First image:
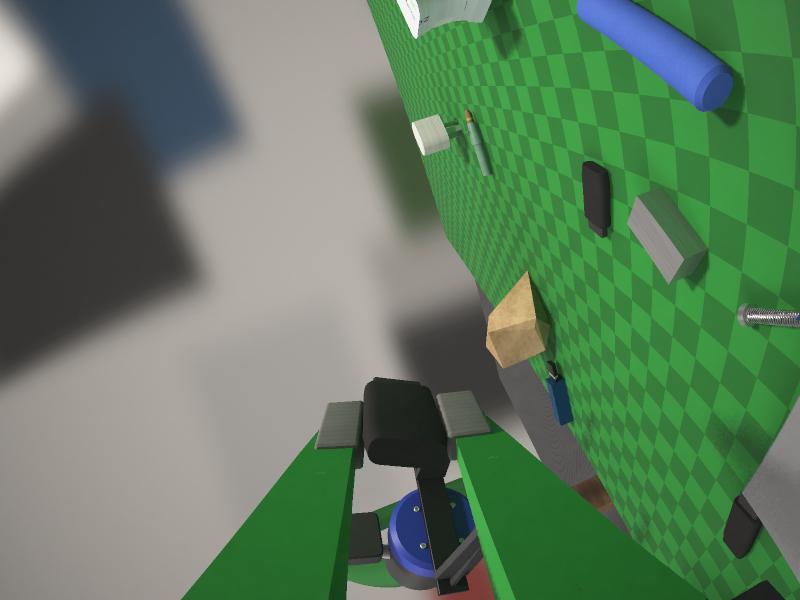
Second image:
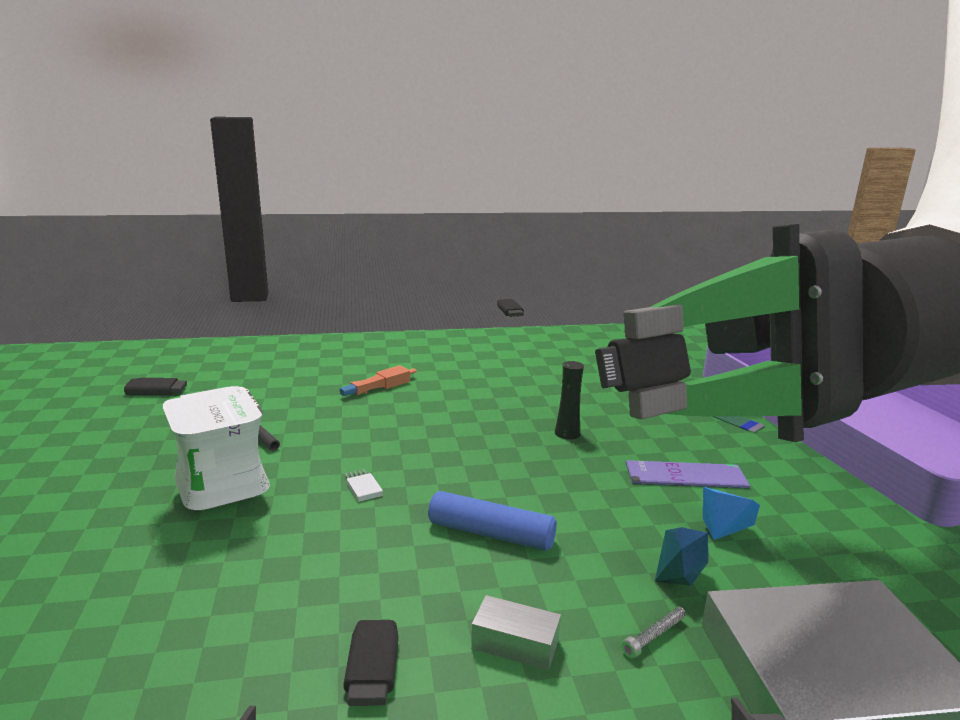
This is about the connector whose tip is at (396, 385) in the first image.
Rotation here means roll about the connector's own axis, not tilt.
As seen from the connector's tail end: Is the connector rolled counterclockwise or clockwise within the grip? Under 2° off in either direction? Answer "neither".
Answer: clockwise

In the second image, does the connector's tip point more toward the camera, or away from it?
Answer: toward

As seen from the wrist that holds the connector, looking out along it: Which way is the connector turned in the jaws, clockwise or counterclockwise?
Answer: clockwise
